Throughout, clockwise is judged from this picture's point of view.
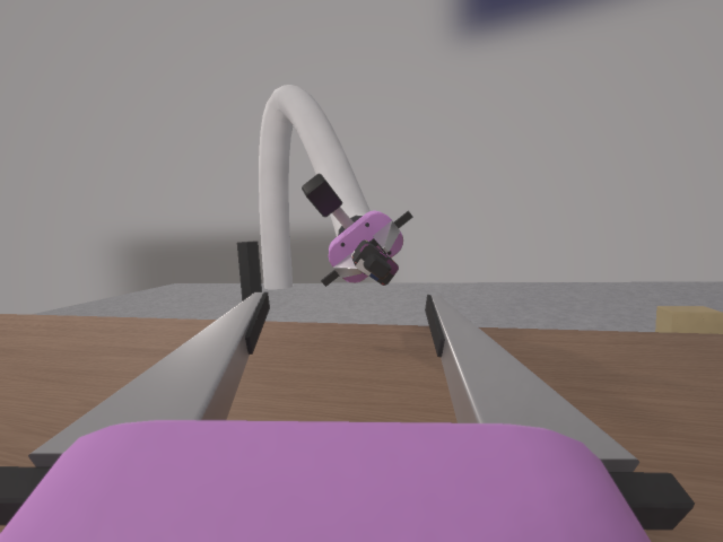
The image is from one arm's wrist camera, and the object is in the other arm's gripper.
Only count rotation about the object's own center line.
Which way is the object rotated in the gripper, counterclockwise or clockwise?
Counterclockwise
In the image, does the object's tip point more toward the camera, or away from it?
Toward
